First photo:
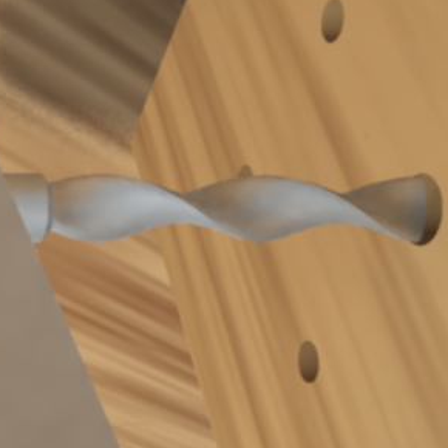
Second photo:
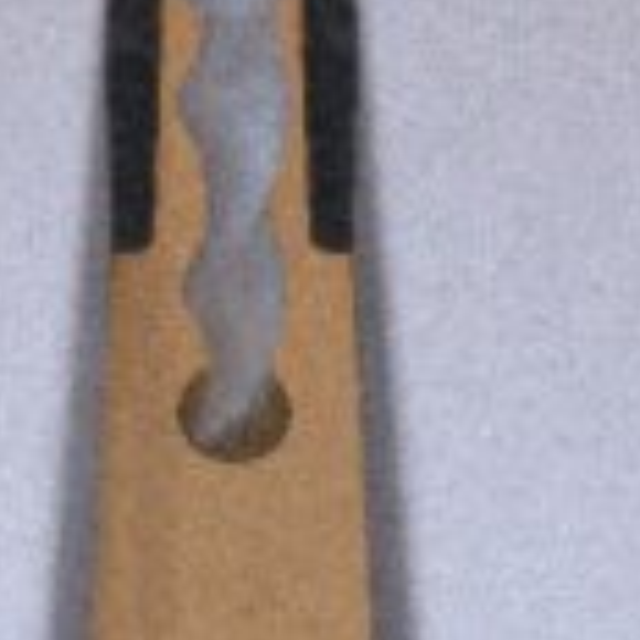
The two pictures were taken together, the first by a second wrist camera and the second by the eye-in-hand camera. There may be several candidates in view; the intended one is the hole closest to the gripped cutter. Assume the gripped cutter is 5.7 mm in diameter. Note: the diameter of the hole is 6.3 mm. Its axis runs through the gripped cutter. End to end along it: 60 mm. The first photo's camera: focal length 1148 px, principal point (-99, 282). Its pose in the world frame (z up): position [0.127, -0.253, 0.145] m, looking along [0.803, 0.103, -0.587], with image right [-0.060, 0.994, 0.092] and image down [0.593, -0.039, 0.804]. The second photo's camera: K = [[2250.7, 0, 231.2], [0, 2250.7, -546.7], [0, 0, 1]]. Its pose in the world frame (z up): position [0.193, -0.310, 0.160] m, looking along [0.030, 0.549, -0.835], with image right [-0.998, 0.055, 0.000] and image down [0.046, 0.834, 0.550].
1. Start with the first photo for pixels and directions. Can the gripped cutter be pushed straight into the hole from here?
Yes. It's lined up and straight, so push it straight in.
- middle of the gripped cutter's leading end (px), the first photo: (417, 209)
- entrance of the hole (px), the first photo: (420, 209)
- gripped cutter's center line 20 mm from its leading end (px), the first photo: (196, 208)
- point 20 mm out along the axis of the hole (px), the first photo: (198, 208)
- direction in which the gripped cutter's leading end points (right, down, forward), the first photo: [0.99, -0.01, 0.15]
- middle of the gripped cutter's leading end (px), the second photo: (232, 406)
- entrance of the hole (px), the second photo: (234, 410)
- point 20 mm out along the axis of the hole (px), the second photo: (234, 169)
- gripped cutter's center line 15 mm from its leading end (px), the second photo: (232, 229)
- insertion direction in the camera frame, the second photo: [0.00, 0.84, 0.55]
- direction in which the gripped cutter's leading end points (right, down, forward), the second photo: [0.00, 0.84, 0.55]
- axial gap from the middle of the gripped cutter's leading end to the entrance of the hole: 0.2 mm
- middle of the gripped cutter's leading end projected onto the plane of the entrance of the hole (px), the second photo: (232, 408)
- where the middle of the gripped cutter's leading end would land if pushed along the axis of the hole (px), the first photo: (419, 209)
